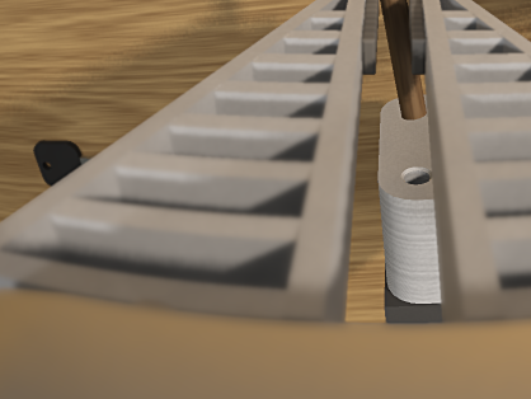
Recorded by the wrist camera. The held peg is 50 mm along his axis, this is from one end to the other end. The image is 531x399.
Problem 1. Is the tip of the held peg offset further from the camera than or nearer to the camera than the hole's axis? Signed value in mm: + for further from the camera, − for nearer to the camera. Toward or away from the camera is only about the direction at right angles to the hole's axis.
1.1

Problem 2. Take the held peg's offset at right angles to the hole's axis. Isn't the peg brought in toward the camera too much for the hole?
No

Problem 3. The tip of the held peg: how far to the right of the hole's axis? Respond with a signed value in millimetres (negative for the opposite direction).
0.1

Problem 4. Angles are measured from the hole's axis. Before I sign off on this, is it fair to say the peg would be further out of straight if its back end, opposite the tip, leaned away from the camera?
Yes

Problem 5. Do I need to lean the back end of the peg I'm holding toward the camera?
Yes.

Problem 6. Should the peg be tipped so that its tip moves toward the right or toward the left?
Its tip should move toward the left.

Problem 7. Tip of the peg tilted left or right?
Right

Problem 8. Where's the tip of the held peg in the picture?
[414, 114]

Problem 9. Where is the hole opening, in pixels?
[416, 175]

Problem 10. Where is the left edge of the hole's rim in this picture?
[403, 176]

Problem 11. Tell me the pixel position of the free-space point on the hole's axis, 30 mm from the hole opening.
[410, 58]

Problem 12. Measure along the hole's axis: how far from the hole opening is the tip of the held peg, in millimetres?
15.8 mm

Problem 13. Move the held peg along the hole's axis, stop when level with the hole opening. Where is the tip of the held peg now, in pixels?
[417, 172]

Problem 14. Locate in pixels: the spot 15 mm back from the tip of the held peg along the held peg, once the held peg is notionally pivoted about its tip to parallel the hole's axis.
[410, 53]
